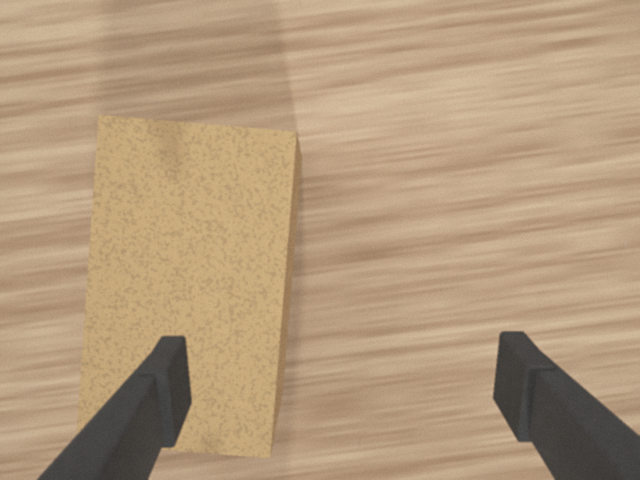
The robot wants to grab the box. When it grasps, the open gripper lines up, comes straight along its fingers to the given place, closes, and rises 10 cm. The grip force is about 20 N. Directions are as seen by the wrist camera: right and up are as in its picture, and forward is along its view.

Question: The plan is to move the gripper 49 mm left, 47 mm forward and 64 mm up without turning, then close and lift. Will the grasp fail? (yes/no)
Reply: no
